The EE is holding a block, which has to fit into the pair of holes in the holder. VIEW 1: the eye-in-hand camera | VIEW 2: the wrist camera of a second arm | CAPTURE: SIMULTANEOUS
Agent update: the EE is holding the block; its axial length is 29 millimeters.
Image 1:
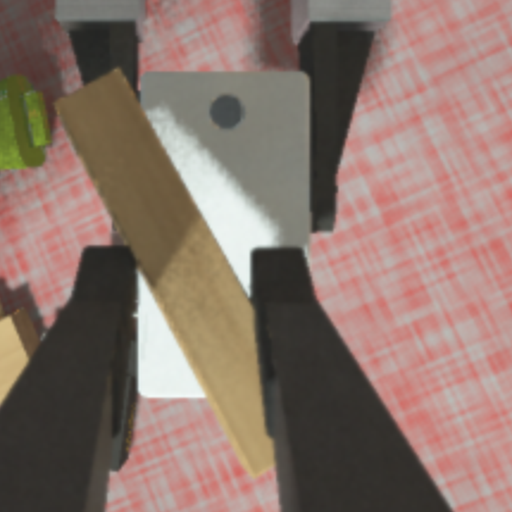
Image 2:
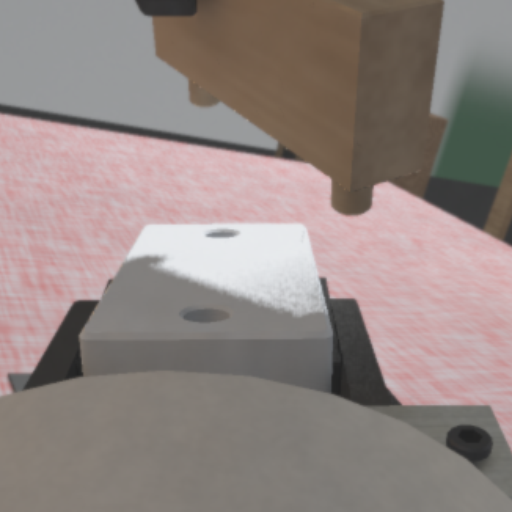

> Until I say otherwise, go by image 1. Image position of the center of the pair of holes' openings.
[226, 231]

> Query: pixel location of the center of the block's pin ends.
[179, 276]

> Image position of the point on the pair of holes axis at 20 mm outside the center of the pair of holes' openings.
[231, 250]

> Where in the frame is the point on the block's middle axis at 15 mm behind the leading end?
[180, 267]

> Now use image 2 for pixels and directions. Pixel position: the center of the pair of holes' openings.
[215, 266]

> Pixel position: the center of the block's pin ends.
[269, 148]

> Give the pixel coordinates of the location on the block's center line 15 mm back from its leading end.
[268, 55]

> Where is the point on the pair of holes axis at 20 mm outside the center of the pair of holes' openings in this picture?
[211, 143]

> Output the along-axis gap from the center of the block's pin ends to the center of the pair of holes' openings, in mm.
18

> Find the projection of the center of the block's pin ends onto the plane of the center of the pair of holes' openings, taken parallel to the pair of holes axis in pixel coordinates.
[269, 258]

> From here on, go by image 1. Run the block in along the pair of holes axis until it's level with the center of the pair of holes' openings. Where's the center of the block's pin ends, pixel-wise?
[179, 256]

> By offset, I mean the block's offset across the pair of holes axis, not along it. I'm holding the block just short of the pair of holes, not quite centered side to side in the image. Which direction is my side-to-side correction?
Rightward.

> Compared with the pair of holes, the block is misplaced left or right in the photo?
Left

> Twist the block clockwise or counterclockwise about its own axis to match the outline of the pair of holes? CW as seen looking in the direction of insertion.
clockwise

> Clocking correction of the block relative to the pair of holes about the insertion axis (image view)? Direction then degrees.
CW 30 deg

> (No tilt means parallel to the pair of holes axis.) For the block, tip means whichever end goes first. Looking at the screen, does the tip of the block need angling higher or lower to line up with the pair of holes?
Higher

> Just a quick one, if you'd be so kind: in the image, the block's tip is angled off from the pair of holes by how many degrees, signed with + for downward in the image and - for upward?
+17°

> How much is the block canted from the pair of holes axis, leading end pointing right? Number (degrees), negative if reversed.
-1

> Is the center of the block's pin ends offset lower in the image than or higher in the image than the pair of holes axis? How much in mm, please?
5 mm lower

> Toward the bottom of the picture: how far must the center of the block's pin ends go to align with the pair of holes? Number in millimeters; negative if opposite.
-5

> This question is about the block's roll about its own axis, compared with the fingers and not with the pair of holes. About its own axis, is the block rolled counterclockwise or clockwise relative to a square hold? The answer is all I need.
counterclockwise

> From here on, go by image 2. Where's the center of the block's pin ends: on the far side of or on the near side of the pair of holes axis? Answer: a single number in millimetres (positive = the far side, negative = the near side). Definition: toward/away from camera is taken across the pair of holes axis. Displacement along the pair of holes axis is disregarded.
5

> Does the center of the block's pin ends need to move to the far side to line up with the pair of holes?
no
